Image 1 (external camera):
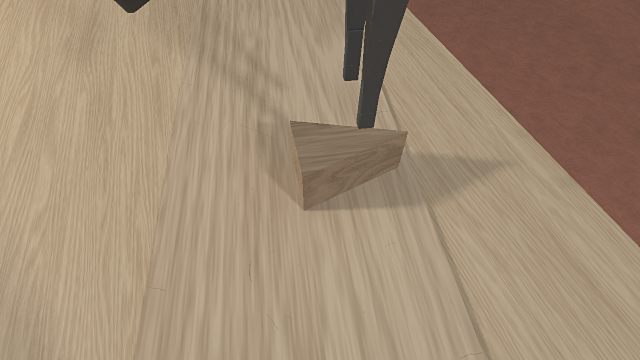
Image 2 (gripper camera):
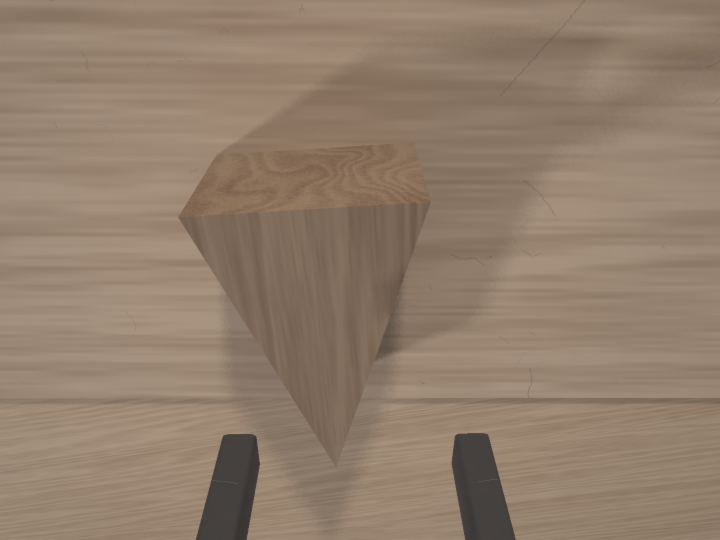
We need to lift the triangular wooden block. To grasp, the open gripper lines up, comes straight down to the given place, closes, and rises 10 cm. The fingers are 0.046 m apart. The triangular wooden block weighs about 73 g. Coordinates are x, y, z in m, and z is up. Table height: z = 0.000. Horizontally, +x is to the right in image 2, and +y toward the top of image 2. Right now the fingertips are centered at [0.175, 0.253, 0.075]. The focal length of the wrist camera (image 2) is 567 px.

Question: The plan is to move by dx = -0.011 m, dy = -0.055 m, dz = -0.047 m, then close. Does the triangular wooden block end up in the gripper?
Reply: No.

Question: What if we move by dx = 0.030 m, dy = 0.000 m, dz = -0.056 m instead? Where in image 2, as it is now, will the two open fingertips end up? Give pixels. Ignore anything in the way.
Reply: [378, 312] and [521, 311]

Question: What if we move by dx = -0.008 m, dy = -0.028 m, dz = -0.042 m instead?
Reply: [262, 406] and [403, 405]

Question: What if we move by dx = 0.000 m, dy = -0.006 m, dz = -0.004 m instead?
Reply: [263, 452] and [448, 451]

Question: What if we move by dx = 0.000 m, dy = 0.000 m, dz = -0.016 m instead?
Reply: [267, 401] and [443, 401]

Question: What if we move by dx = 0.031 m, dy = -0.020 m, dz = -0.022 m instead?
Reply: [384, 437] and [543, 436]

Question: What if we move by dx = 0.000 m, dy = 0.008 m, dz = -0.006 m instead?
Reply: [259, 407] and [451, 406]

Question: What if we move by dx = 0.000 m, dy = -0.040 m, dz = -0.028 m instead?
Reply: [283, 467] and [428, 466]

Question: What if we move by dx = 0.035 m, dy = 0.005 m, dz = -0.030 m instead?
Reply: [400, 350] and [565, 349]
